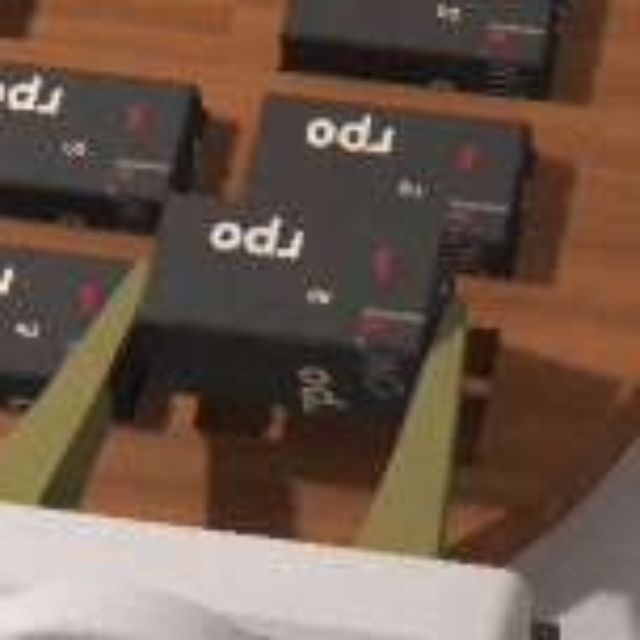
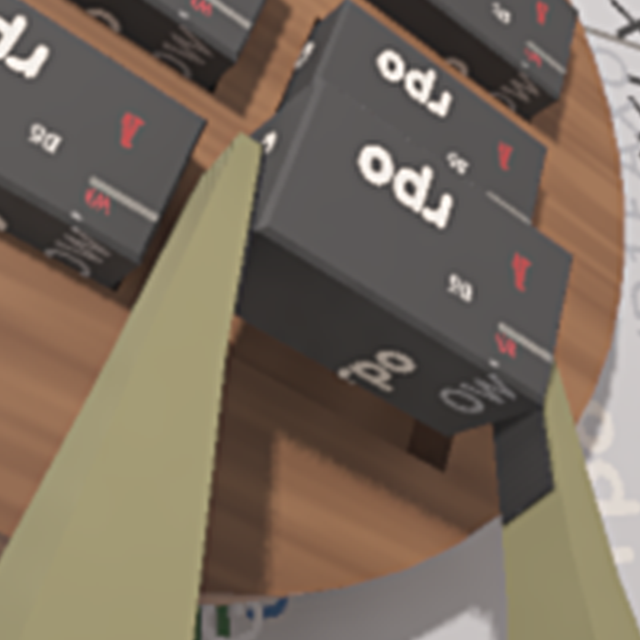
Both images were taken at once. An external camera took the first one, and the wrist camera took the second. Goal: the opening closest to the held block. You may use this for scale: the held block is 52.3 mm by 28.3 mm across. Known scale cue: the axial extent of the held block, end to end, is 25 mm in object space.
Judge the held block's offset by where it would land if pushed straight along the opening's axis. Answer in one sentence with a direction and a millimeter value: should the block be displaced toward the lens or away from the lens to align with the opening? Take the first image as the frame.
It should be displaced 2.5 mm toward the lens.
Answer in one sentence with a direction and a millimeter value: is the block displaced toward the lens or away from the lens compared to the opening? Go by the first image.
It is displaced 2.5 mm away from the lens.
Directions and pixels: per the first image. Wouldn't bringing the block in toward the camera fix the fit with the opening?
Yes
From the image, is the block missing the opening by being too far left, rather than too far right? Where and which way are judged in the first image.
Yes
